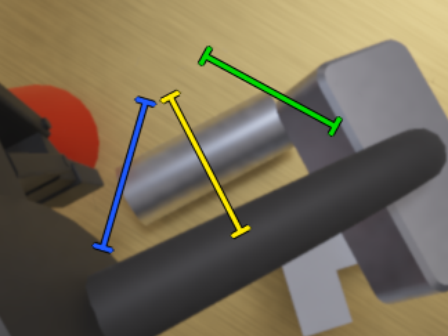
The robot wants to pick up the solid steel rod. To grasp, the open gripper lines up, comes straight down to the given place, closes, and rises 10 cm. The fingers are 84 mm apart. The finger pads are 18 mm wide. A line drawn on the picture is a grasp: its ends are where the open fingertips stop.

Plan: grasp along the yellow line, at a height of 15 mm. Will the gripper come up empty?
No
